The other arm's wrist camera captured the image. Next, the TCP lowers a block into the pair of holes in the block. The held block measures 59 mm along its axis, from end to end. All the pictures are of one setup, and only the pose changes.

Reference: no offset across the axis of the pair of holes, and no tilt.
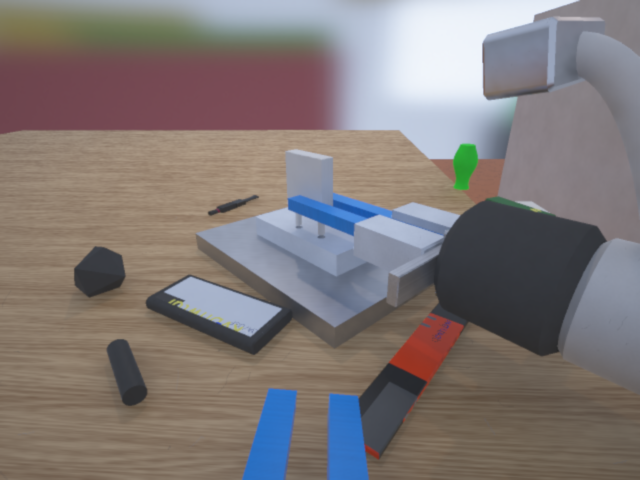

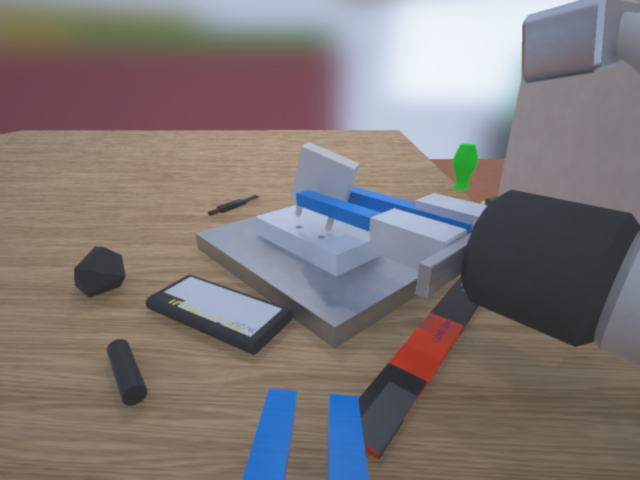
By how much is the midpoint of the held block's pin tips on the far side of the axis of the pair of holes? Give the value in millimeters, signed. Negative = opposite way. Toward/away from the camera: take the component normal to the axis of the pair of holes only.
+2
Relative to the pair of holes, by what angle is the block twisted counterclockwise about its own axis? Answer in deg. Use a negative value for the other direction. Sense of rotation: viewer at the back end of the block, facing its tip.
+24.1
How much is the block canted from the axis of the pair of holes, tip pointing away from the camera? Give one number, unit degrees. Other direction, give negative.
+15.7
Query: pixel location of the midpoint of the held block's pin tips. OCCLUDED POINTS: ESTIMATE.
[312, 222]
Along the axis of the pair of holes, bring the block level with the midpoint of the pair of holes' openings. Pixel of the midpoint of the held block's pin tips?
[312, 230]
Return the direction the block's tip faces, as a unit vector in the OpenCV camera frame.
[-0.22, 0.75, 0.62]

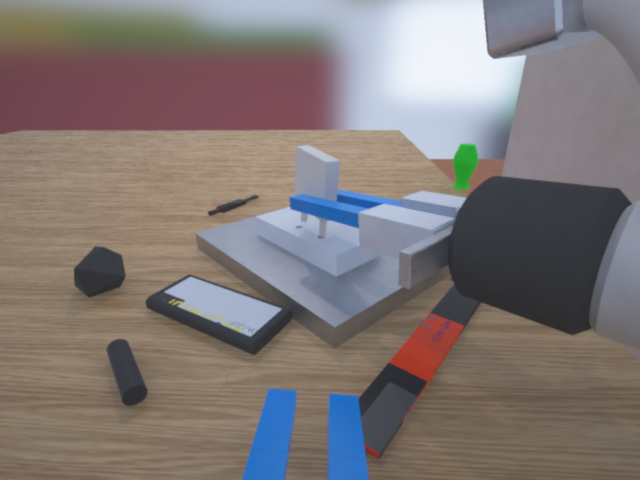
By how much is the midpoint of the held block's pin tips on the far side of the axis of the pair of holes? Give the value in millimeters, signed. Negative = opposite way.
-3
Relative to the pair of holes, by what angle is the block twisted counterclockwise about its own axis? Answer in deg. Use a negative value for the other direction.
-9.0
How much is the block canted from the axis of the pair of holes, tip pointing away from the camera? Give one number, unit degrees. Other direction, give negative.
+4.9
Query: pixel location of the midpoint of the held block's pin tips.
[312, 227]
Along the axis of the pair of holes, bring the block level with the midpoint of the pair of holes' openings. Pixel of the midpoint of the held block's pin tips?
[312, 233]
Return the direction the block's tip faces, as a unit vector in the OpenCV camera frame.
[-0.06, 0.87, 0.49]

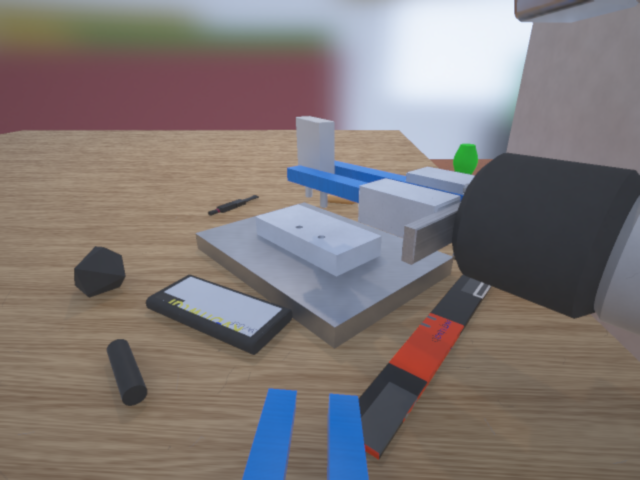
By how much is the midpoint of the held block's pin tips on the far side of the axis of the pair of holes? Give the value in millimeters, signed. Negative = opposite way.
-4
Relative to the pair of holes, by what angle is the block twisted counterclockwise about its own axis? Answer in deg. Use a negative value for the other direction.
-17.3
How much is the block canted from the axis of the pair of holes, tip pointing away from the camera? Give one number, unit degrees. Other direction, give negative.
-0.1
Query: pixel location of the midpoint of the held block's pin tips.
[316, 201]
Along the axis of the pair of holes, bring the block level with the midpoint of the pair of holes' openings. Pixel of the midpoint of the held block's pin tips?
[316, 234]
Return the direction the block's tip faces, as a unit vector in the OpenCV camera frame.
[0.02, 0.91, 0.41]

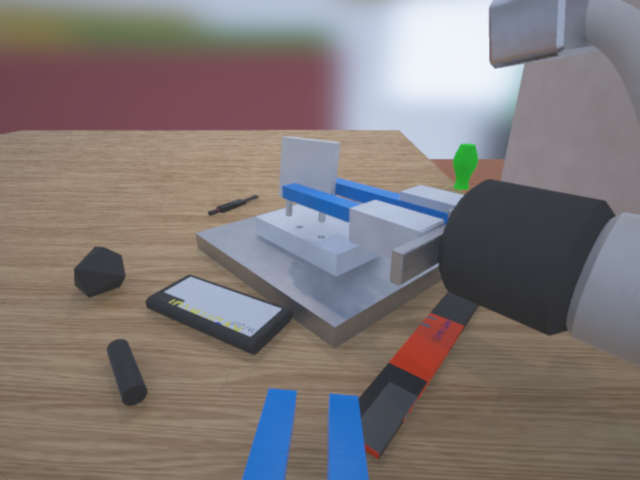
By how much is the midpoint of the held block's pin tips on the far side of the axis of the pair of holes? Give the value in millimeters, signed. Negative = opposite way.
-3
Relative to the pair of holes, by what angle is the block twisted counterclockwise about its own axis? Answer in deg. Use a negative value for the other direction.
+28.8
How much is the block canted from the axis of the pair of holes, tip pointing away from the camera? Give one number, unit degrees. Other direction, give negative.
-5.1
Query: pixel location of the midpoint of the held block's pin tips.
[304, 218]
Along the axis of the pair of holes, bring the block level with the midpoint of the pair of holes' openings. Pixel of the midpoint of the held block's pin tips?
[305, 233]
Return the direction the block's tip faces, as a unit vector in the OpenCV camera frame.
[-0.09, 0.94, 0.33]

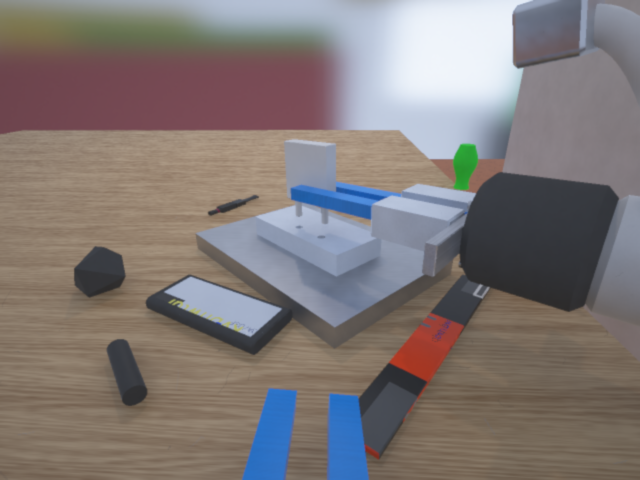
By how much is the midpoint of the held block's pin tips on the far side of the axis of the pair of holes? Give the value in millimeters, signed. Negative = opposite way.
+2
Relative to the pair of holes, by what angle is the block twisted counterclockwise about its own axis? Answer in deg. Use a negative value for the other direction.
+7.5
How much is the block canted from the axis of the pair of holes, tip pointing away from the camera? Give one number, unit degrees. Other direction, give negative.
-1.0
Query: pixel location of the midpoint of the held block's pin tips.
[311, 219]
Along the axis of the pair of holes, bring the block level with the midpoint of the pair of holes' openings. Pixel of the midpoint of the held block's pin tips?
[311, 231]
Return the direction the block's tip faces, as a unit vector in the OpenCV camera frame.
[0.02, 0.92, 0.40]

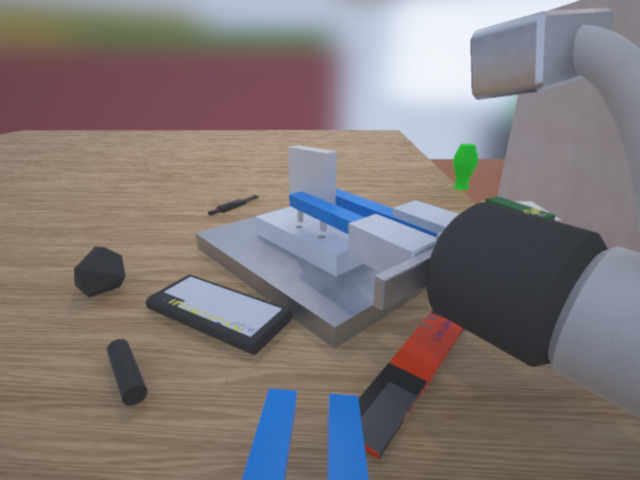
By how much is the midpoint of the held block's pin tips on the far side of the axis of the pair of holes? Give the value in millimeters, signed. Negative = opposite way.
-2
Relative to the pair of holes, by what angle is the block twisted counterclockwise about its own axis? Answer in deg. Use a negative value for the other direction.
+0.8
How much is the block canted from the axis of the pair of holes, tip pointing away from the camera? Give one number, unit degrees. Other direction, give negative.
-2.4
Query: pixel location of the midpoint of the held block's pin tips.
[311, 226]
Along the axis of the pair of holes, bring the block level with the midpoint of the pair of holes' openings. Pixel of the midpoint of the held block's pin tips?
[311, 232]
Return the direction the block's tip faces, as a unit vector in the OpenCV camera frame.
[-0.01, 0.93, 0.38]

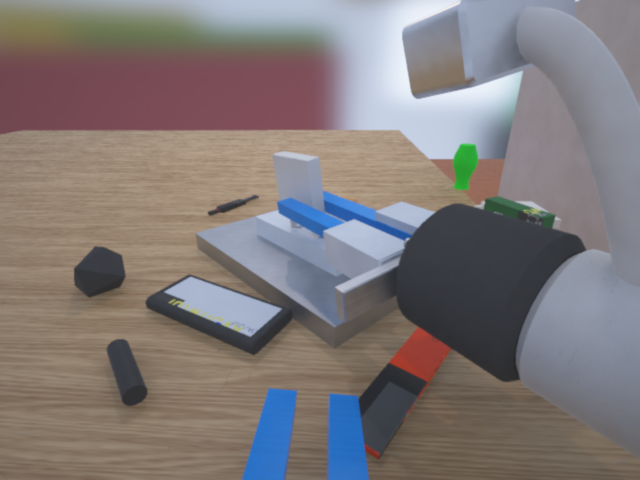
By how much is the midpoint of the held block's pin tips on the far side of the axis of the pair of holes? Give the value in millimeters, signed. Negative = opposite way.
-5
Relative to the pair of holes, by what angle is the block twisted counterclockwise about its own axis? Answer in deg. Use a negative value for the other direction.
-0.7
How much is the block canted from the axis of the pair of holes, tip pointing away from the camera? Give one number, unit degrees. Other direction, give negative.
+1.4
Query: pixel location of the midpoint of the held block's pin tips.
[304, 231]
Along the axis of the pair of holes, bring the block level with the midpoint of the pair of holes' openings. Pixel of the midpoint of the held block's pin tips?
[305, 234]
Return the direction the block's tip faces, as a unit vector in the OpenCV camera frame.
[0.10, 0.89, 0.44]
